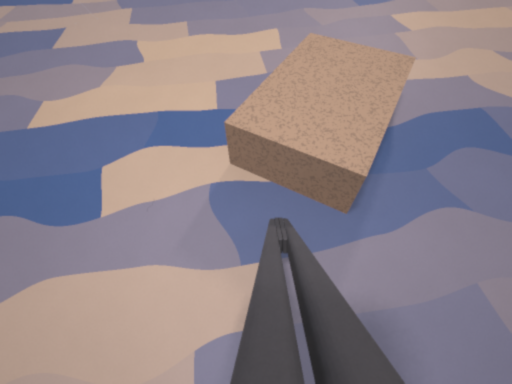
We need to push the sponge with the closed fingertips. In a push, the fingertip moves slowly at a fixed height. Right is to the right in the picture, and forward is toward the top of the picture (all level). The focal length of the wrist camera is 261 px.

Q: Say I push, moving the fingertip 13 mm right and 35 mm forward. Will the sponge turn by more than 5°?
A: No

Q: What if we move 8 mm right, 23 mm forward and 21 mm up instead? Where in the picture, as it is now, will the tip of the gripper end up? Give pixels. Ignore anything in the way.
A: (294, 158)
